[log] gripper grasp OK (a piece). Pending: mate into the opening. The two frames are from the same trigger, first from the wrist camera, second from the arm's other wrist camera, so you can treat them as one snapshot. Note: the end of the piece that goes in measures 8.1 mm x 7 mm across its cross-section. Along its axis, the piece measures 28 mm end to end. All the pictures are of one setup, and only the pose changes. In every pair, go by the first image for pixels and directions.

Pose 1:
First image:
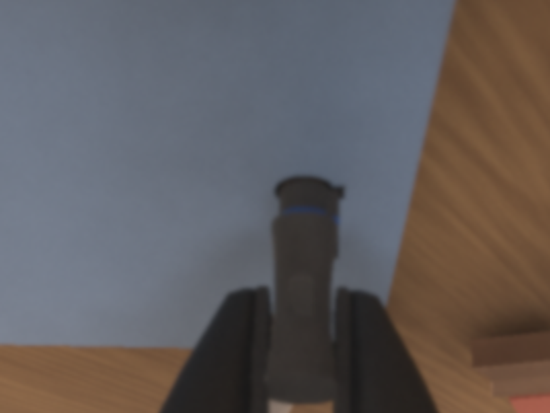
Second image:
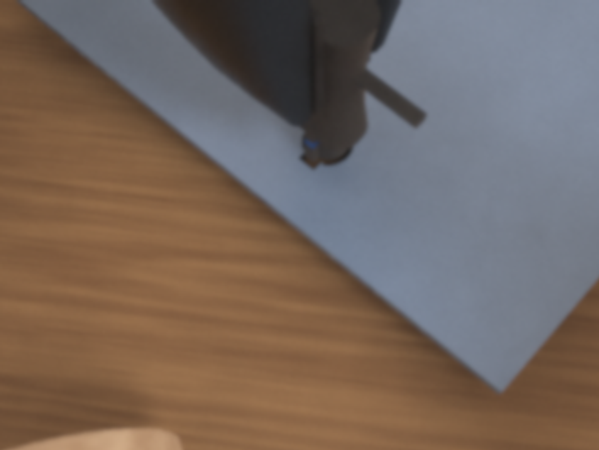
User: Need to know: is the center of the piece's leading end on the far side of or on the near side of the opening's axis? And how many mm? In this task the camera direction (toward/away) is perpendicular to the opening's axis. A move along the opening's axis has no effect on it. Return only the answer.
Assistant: 0.0 mm
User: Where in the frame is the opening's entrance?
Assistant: (305, 192)
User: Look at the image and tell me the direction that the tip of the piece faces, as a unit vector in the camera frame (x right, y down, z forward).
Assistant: [0.02, -0.91, 0.40]

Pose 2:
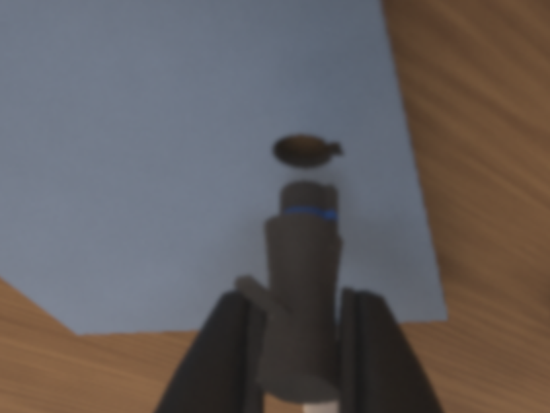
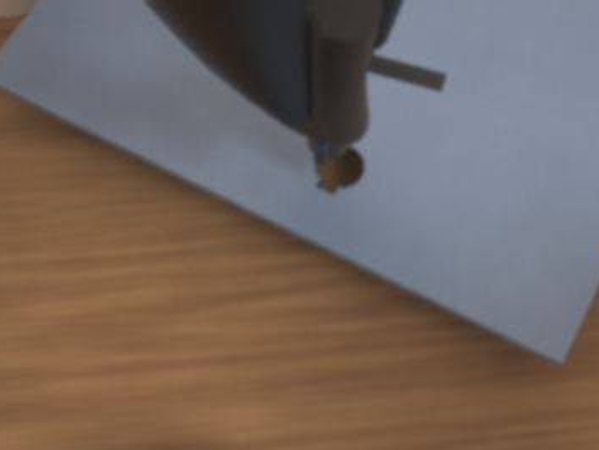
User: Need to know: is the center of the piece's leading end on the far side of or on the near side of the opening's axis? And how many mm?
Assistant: 2.4 mm to the far side
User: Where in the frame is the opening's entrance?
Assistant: (303, 152)
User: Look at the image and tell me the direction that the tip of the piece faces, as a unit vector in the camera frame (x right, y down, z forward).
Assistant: [0.02, -0.91, 0.40]

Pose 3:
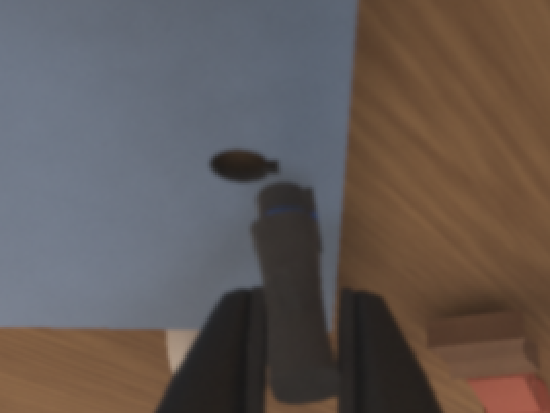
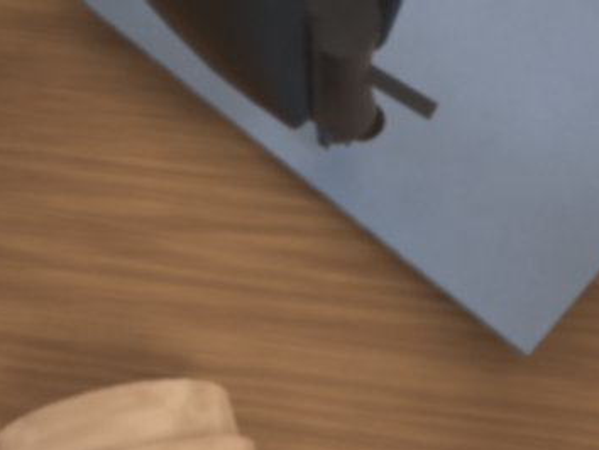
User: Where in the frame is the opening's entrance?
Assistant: (240, 166)
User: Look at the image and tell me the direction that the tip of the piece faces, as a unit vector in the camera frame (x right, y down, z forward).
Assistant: [-0.12, -0.89, 0.45]
